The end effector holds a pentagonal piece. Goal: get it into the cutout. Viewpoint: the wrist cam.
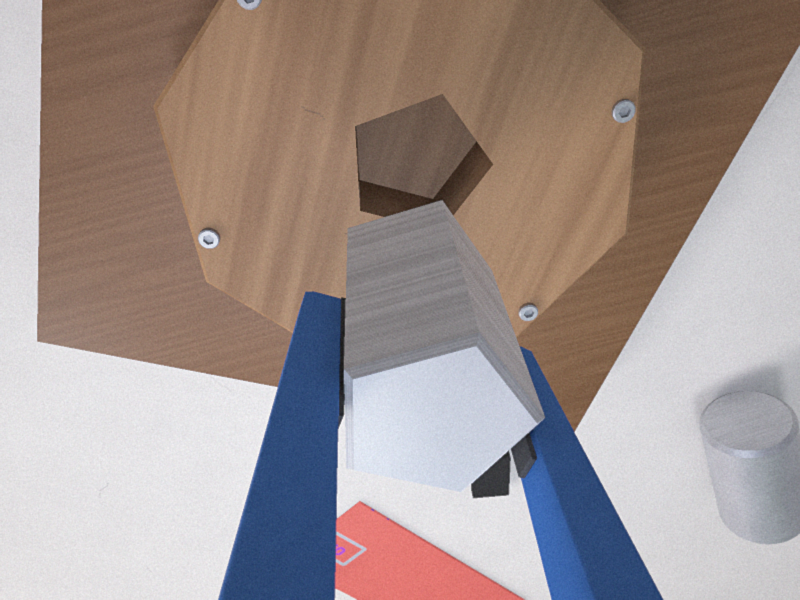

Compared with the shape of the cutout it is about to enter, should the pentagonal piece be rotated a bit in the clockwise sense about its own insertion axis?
No

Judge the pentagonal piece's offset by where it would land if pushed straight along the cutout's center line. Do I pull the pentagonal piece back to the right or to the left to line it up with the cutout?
right

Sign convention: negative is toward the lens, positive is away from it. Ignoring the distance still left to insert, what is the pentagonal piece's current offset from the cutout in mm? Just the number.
11

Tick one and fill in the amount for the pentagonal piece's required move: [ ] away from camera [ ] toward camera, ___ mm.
Toward camera, 11 mm

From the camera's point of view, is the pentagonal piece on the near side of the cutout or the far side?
The far side.
